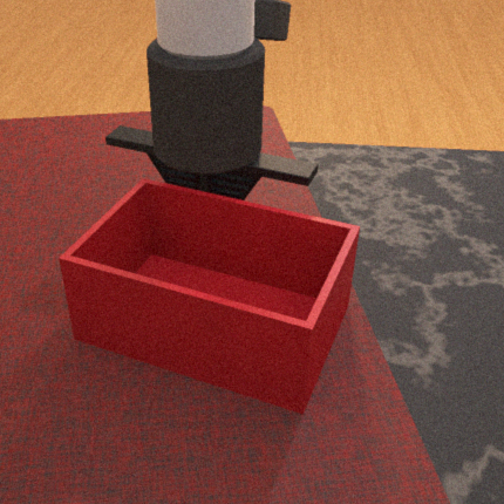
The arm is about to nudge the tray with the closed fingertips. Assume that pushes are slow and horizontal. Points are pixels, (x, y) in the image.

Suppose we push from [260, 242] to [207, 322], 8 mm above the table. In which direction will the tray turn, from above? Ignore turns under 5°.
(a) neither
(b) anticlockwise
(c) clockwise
a

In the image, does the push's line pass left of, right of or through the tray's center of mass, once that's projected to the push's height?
Through it

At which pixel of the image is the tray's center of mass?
[214, 292]
